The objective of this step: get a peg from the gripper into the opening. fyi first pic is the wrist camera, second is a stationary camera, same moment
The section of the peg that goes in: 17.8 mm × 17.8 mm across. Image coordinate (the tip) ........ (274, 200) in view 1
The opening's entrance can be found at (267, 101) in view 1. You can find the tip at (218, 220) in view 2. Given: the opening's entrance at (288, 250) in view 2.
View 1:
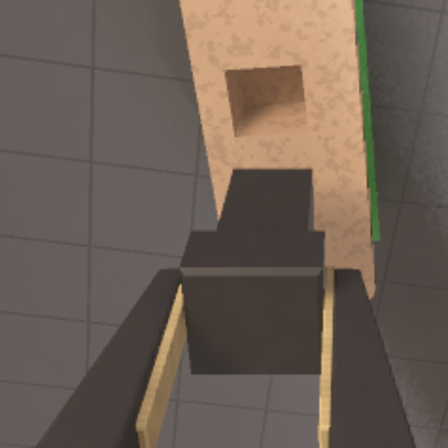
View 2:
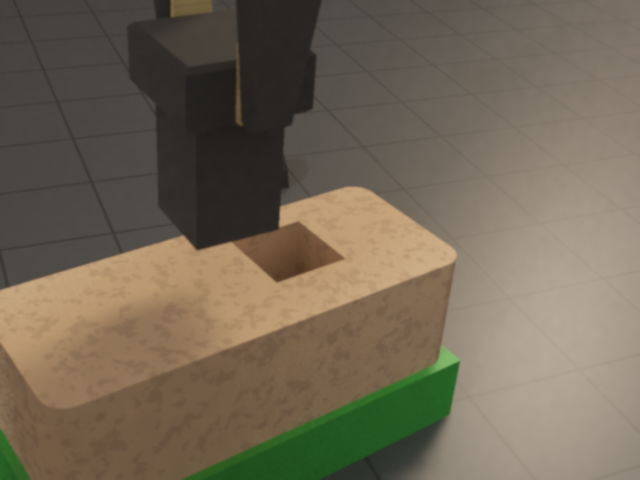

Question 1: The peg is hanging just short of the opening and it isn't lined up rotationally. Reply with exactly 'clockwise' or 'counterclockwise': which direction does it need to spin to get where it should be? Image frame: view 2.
counterclockwise

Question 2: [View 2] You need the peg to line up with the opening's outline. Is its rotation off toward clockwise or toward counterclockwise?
It's off toward clockwise.

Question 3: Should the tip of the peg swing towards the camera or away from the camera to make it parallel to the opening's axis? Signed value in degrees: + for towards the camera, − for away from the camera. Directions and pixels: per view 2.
0

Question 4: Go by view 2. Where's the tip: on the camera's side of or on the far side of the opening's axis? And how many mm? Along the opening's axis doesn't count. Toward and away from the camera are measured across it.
11.1 mm to the camera's side

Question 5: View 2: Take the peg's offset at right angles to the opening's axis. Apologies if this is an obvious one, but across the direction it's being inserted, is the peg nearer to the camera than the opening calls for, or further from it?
nearer
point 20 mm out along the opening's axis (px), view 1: (257, 145)
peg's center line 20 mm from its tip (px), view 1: (265, 258)
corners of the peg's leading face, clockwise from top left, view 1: (236, 169), (310, 169), (312, 230), (240, 230)
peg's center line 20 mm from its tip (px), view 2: (219, 128)
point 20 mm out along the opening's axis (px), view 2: (293, 169)
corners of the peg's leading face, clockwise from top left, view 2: (162, 209), (236, 192), (275, 230), (197, 250)
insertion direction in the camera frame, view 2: [-0.07, 0.84, 0.53]
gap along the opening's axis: 13.7 mm
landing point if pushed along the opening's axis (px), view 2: (217, 276)
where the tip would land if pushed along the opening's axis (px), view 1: (280, 167)

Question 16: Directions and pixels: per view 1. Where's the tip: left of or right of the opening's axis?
right

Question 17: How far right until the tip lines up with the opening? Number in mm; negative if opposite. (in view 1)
-6.1
